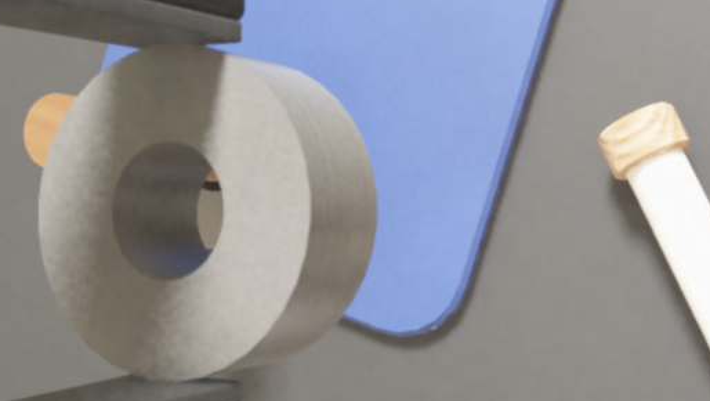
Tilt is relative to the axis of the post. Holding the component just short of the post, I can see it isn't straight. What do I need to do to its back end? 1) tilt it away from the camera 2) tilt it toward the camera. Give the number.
2
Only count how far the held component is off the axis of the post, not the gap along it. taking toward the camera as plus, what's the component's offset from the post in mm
+40.1 mm
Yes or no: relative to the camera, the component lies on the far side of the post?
No
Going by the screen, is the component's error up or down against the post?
The error is down on the screen.
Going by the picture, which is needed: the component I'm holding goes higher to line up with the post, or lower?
higher
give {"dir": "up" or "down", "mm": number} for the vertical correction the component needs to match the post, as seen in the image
{"dir": "up", "mm": 7.5}
